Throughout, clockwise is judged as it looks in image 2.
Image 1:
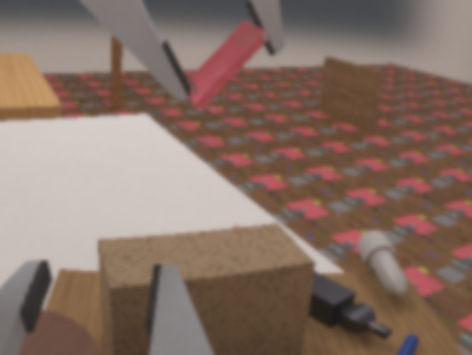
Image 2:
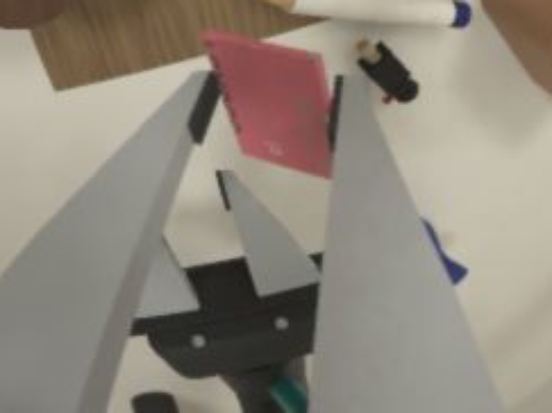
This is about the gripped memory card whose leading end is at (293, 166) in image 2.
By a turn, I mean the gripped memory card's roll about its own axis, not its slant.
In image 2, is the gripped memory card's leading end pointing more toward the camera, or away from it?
Away
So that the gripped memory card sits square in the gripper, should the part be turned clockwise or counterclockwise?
Counterclockwise
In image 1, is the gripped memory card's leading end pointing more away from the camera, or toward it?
Toward
